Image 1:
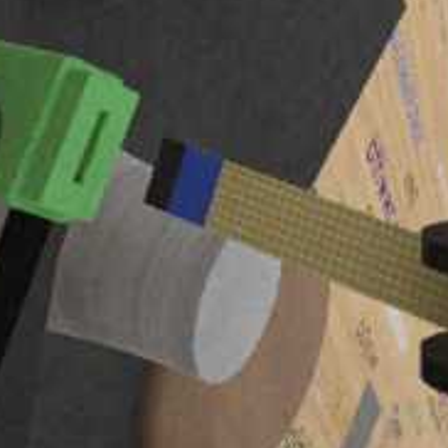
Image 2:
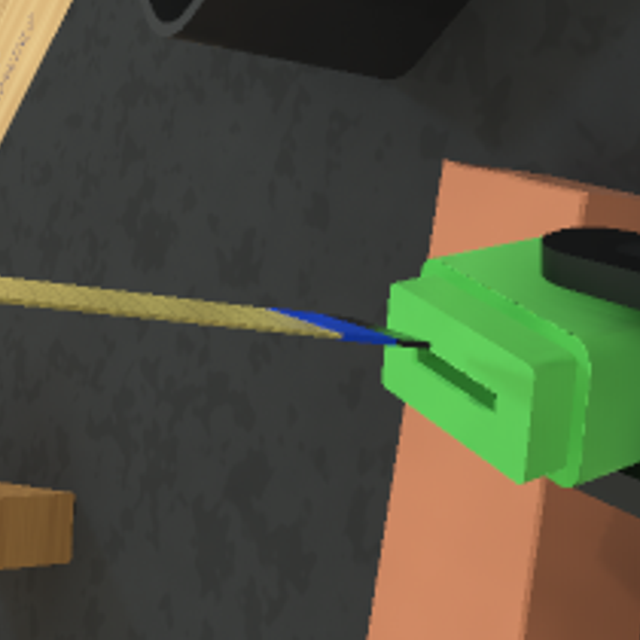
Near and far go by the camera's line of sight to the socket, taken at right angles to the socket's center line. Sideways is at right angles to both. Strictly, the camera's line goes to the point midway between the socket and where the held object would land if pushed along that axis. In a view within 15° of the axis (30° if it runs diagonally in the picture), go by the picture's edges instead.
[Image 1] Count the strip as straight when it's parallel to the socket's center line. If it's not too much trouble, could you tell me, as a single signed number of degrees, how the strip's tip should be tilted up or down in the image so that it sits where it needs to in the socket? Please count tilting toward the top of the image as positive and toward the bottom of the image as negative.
-3.7°
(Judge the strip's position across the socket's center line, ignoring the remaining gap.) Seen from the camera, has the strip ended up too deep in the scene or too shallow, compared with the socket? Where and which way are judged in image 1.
Too deep
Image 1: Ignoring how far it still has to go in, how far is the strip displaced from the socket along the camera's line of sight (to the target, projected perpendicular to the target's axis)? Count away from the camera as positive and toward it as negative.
+5.6 mm
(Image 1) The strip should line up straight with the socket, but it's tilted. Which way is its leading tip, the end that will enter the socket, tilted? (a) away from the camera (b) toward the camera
b
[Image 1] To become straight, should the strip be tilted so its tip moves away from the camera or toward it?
It should be tilted so its tip moves away from the camera.
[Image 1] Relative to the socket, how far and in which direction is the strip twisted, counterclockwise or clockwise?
It's twisted 10.5° counterclockwise.
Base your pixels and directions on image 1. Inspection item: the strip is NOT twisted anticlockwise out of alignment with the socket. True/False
False
